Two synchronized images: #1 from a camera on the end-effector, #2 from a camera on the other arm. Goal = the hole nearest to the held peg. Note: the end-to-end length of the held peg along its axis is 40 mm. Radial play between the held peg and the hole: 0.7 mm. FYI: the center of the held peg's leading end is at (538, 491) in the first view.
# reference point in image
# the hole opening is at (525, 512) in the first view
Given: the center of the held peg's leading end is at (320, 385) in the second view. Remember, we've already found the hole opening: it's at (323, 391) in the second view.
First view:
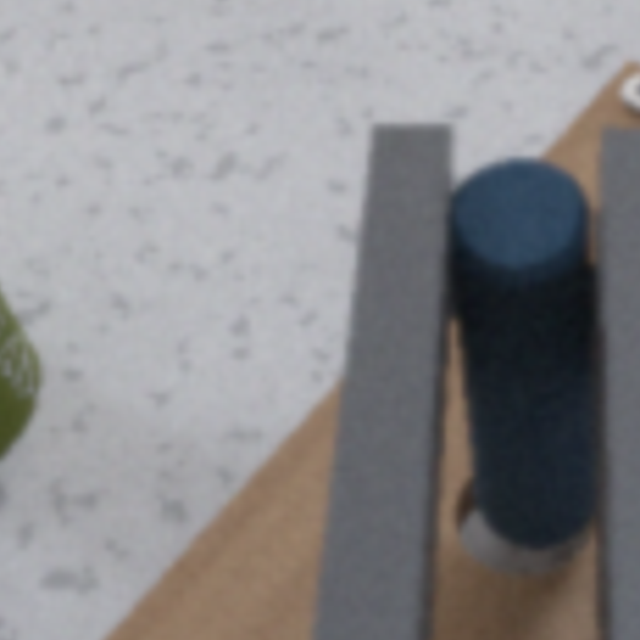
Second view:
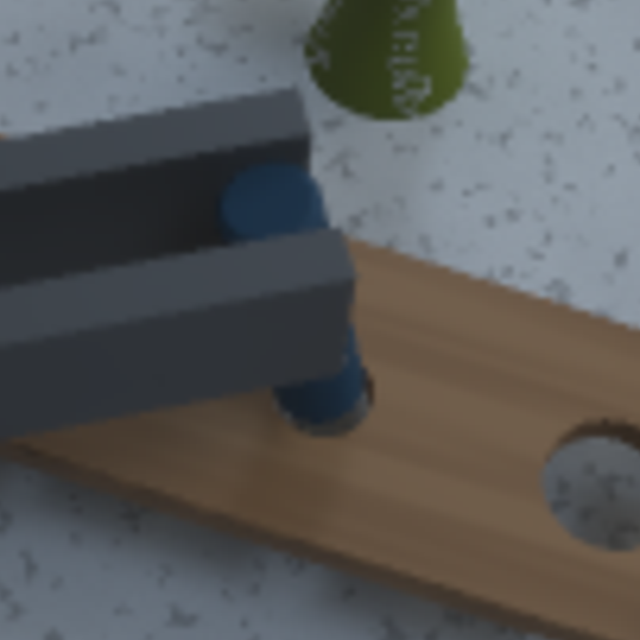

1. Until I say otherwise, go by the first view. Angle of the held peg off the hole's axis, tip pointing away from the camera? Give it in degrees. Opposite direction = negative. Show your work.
Tip at (538, 491)
30 mm back along its center line: (523, 291)
If it were straight, that would be at (546, 233)
The difference has a component of 53.2 px nearer to the camera
At about 9.71 px/mm, that's 53.2 / 9.71 = 5.5 mm
Its top leans asin(5.5 / 30) = 11° that way, so its tip points further from the camera
=> 11

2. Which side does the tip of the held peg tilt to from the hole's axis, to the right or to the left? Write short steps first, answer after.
Tip at (538, 491)
30 mm back along its center line: (523, 291)
If it were straight, that would be at (546, 233)
The difference has a component of 21.0 px to the left
At about 12.77 px/mm, that's 21.0 / 12.77 = 1.6 mm
Its top leans asin(1.6 / 30) = 3° that way, so its tip points to the right
=> right

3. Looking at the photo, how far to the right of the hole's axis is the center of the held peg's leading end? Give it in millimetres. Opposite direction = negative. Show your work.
Tip at (538, 491), hole at (525, 512)
Gap along the axis ≈ 4.0 mm
Pushed straight in, it lands at (537, 522)
Its miss has a component of 12.5 px to the right
Scale that way ≈ 11.44 px/mm
Offset = 12.5 / 11.44 = 1.1 mm
=> 1.1

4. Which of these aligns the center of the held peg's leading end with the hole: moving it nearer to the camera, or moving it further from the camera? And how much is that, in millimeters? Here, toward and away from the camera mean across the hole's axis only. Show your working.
The first view: tip at (538, 491), hole at (525, 512)
The second view: tip at (320, 385), hole at (323, 391)
Let g be the gap along the axis, d the offset away from the first view's camera, and s the offset to the right in the first view
s ≈ 1.1 mm
In the first view it looks 1.7 mm out along the axis: 0.62 g + 0.79 d = 1.7
In the second view it looks -0.5 mm across the axis (right is positive): 0.94 d + 0.35 s = -0.5
Solving: g = 3.9 mm, d = -0.9 mm
=> 0.9 mm further
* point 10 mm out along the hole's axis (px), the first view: (527, 433)
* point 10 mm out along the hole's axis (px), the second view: (328, 353)
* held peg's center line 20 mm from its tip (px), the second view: (296, 302)
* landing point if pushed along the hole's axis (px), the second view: (318, 400)

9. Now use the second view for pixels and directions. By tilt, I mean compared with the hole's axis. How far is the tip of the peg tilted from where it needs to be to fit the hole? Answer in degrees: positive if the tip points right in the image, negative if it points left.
+11°
